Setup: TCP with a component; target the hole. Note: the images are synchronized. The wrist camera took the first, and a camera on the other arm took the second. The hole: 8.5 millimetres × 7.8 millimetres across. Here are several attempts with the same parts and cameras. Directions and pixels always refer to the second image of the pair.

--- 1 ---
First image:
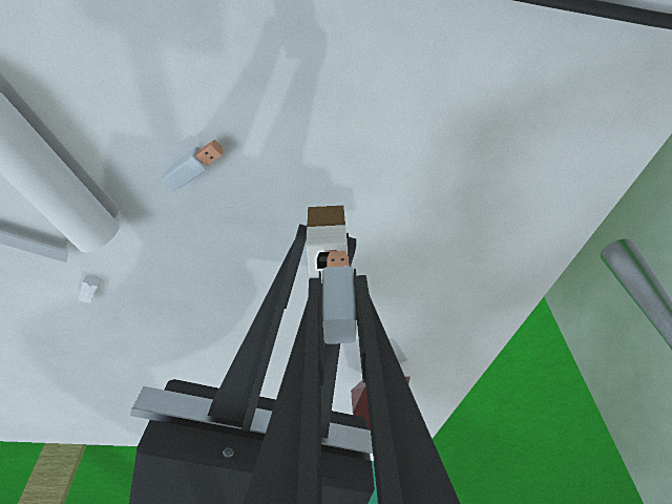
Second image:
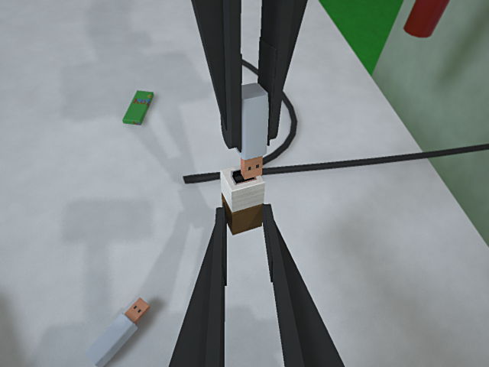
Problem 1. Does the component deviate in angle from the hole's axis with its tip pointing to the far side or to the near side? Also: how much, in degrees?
0°
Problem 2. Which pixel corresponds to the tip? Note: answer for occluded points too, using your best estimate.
[250, 172]
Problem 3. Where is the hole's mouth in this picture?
[242, 175]
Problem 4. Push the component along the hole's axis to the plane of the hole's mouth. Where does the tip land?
[250, 172]

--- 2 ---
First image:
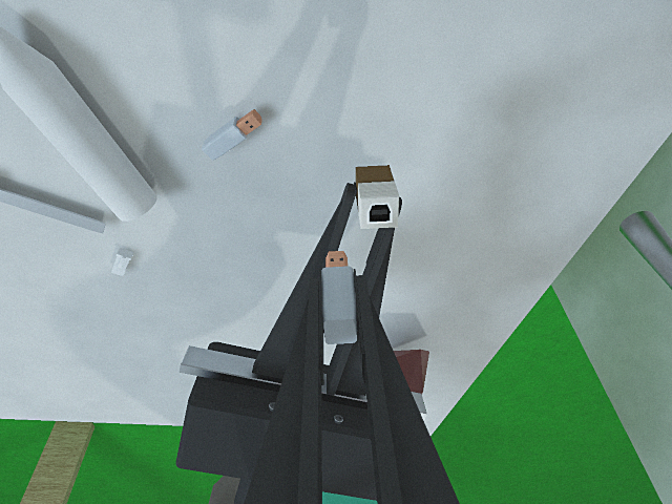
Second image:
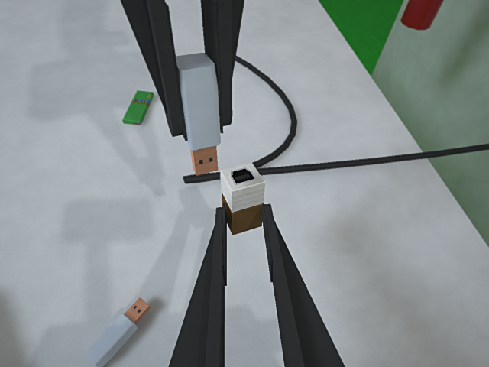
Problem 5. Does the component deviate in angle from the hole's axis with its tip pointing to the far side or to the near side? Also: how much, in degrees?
0°
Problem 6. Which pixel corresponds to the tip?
[204, 167]
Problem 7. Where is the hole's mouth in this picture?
[242, 175]
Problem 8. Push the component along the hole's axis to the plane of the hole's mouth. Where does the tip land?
[207, 200]

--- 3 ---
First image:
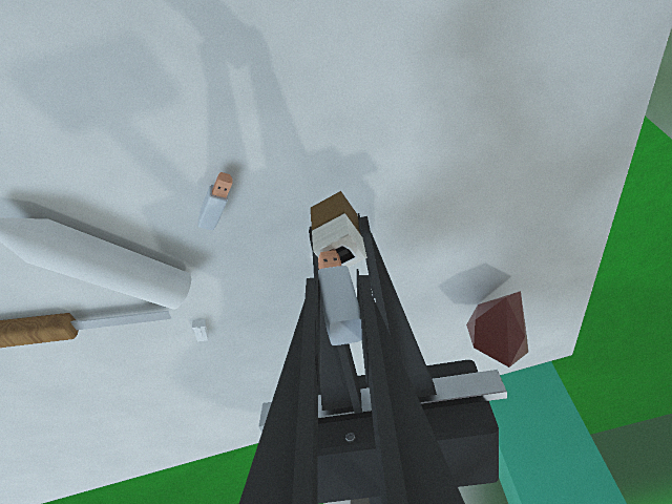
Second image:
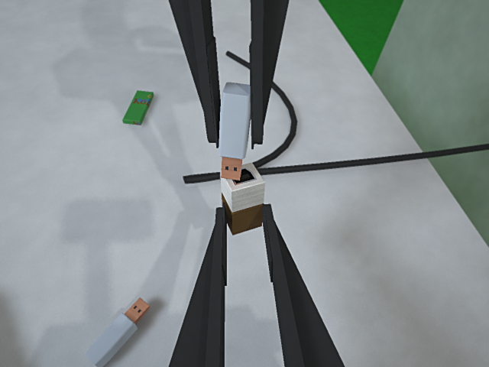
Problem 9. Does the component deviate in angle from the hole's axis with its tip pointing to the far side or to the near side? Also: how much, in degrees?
near side, 4°
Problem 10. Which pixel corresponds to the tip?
[231, 174]
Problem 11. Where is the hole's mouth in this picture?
[242, 175]
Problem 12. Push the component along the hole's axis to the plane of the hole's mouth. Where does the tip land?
[231, 175]

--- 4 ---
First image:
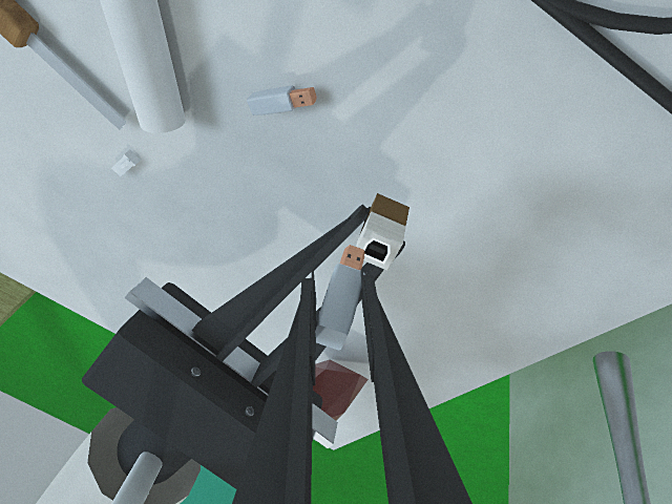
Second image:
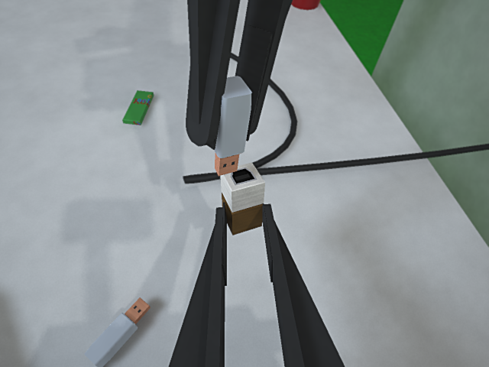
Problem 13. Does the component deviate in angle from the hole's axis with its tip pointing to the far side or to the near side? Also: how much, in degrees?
far side, 8°
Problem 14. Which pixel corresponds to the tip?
[224, 167]
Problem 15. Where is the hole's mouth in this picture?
[242, 175]
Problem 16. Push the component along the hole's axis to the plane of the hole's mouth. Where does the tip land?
[224, 180]

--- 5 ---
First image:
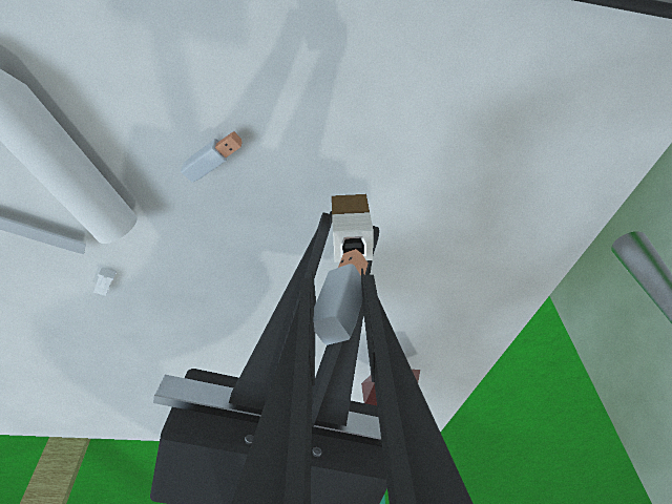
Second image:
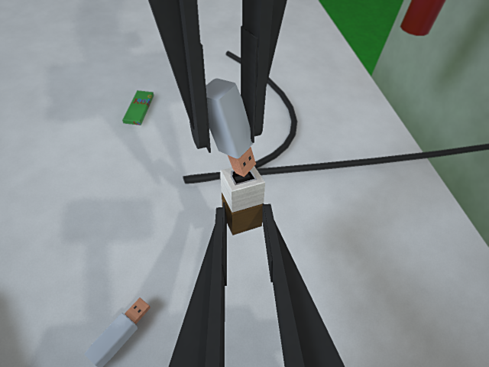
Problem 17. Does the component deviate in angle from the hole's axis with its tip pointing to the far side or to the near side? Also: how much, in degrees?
far side, 6°
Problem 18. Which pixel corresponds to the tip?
[243, 167]
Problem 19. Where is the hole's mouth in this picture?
[242, 175]
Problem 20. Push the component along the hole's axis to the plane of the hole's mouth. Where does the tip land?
[243, 177]

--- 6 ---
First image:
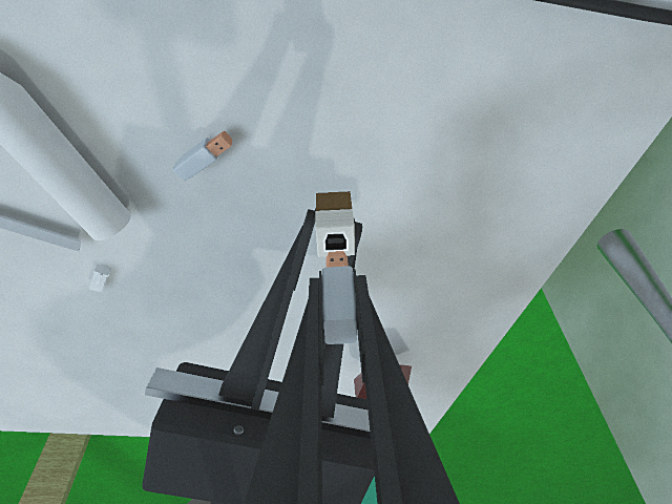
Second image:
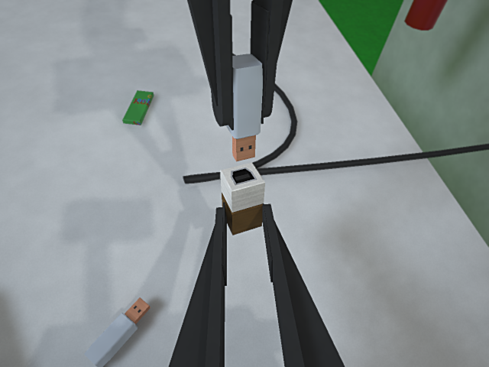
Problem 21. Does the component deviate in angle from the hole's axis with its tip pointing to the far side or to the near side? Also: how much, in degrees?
0°
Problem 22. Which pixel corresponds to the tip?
[242, 154]
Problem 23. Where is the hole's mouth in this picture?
[242, 175]
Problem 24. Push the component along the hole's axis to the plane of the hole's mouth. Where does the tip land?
[242, 175]
